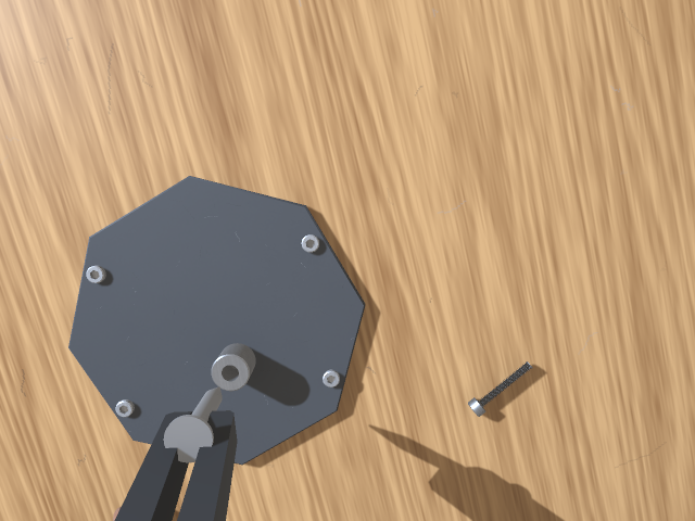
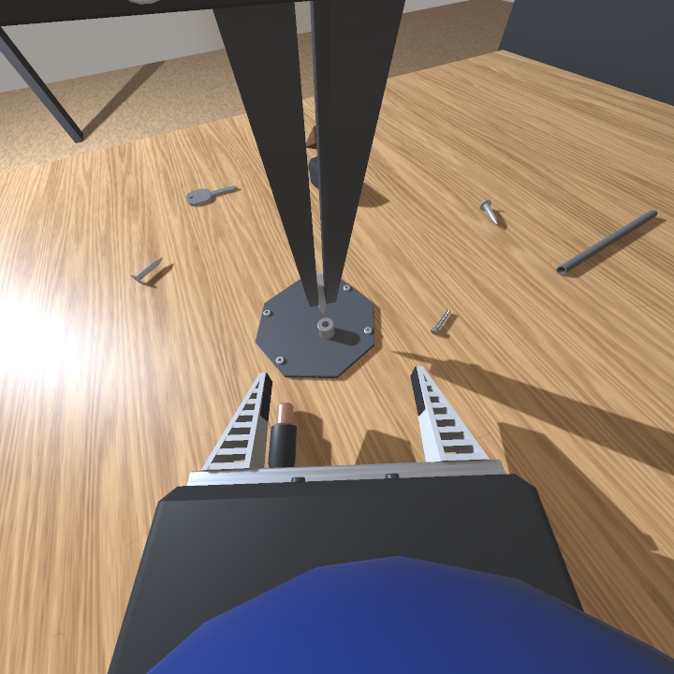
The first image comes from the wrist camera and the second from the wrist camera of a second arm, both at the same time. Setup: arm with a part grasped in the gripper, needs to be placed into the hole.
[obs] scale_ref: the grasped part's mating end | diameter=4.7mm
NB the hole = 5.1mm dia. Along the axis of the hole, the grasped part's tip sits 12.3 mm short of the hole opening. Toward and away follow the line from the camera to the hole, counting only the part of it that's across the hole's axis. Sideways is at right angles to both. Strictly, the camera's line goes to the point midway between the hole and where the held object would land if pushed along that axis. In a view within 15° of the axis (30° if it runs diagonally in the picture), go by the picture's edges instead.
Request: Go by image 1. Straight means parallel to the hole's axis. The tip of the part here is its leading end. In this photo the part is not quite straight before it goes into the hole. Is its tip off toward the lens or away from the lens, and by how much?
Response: Away from the lens, 2°

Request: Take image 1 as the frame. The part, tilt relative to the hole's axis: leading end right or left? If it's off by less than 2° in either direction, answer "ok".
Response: ok

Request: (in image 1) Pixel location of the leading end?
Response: x=218, y=388

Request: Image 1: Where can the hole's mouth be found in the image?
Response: x=230, y=373

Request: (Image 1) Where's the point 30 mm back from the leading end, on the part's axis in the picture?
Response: x=188, y=439

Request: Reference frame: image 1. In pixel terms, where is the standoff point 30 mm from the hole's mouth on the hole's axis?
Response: x=202, y=418

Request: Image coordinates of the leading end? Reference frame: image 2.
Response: x=323, y=313

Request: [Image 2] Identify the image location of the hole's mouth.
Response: x=325, y=324

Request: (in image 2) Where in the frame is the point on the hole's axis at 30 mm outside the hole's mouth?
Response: x=320, y=296

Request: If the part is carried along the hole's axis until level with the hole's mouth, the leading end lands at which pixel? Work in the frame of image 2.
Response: x=324, y=323

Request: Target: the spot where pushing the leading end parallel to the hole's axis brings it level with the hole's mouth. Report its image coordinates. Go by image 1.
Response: x=228, y=372

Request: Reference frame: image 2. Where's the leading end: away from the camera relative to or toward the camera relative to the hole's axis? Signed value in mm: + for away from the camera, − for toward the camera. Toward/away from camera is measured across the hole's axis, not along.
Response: 0
